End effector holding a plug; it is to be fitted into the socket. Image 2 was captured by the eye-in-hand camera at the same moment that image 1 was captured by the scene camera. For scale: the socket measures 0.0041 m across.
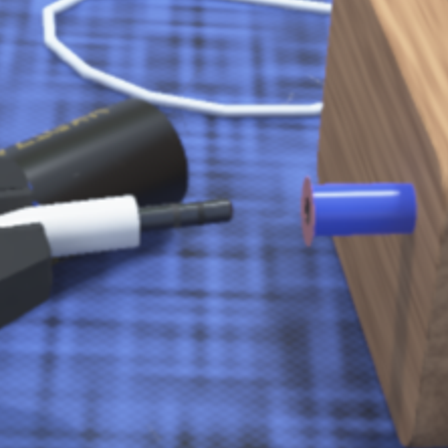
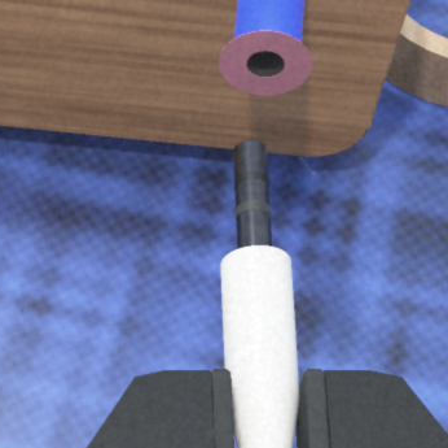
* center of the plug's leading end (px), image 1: [231, 209]
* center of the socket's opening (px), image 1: [307, 211]
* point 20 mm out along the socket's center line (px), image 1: [167, 214]
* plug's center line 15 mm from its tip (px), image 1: [127, 222]
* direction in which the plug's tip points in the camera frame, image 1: [0.95, -0.11, 0.28]
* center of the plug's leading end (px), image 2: [249, 146]
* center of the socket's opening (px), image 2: [265, 63]
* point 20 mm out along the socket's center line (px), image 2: [252, 220]
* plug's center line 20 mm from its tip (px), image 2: [258, 317]
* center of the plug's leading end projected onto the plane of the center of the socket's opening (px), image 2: [257, 63]
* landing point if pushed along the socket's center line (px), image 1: [306, 207]

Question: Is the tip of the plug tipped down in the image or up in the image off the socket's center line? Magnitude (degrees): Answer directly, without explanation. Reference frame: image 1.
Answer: 5° up

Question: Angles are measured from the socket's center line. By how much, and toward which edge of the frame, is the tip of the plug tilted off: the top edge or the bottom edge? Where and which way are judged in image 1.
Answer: 5° toward the top edge

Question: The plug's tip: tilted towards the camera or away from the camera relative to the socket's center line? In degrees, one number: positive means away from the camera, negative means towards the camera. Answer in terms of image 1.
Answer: 5

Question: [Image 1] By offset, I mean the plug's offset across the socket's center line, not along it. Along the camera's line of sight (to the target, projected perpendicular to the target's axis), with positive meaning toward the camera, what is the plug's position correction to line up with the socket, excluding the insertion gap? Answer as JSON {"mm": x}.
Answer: {"mm": 0.8}

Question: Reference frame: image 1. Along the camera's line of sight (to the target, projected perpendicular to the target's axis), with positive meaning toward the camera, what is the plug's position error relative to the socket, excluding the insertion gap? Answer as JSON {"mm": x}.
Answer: {"mm": -0.8}

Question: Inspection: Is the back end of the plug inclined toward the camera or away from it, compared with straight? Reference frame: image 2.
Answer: The back end is inclined 2° away from the camera.

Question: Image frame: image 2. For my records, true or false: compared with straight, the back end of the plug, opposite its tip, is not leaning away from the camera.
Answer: False
